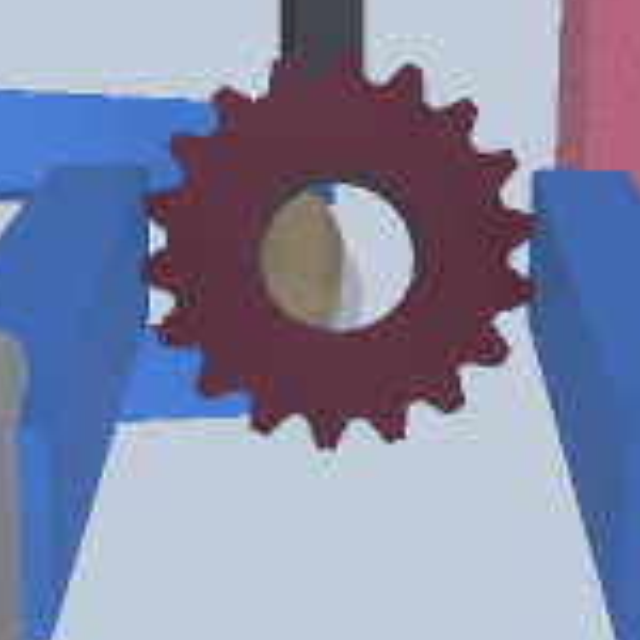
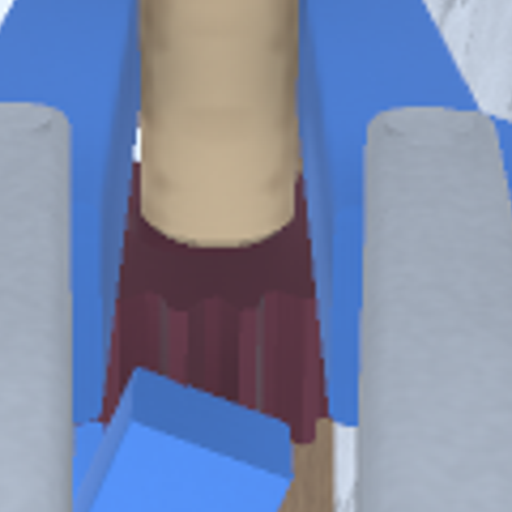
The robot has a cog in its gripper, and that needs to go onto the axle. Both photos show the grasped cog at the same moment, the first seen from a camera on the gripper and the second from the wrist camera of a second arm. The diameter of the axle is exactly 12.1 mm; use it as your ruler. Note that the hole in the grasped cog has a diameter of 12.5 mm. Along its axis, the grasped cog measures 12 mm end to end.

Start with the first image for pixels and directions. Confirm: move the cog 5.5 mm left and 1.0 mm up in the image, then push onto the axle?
Yes. It's already straight, so go ahead.
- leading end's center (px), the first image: [337, 259]
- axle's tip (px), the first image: [271, 250]
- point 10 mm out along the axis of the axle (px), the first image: [267, 240]
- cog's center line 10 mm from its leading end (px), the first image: [337, 250]
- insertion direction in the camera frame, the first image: [0.03, 0.12, 0.99]
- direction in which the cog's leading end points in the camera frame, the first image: [0.03, 0.12, 0.99]
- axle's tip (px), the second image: [217, 219]
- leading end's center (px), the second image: [205, 221]
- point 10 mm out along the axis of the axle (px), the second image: [216, 333]
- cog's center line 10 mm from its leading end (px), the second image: [204, 331]
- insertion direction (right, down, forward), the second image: [0.00, -0.95, -0.30]
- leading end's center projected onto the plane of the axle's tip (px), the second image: [205, 189]
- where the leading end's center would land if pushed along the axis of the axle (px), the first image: [337, 261]
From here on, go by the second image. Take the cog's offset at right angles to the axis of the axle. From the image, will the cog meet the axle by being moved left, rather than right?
No
